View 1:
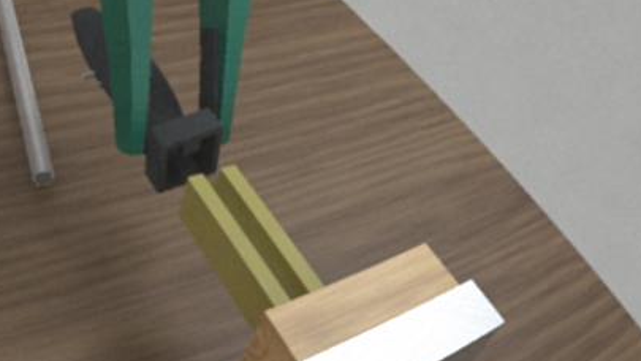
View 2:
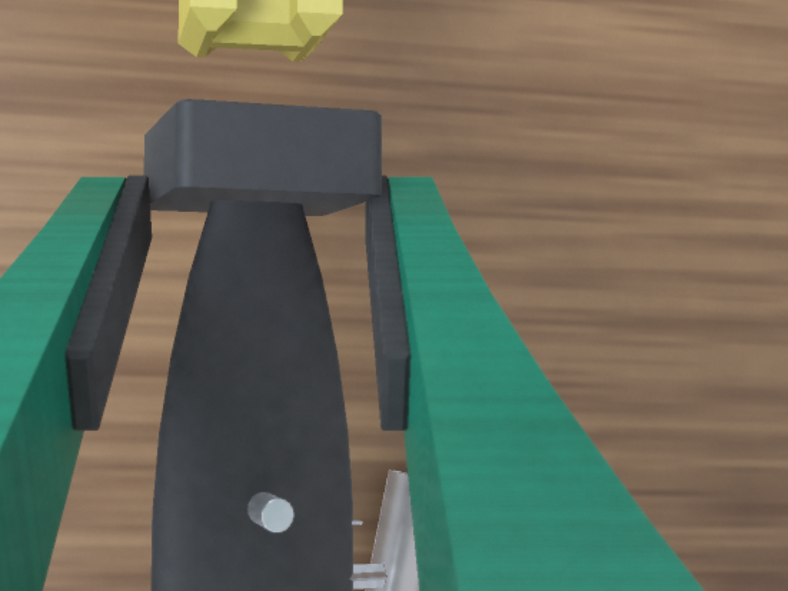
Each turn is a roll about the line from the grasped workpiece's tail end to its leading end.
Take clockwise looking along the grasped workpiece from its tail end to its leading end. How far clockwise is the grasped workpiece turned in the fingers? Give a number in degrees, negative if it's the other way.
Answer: 17
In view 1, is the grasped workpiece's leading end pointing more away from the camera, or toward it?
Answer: toward
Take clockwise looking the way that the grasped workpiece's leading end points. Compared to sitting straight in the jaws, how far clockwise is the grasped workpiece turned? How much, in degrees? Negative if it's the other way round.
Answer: 17
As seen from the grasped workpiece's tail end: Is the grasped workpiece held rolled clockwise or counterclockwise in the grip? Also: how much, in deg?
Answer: clockwise, 17 deg
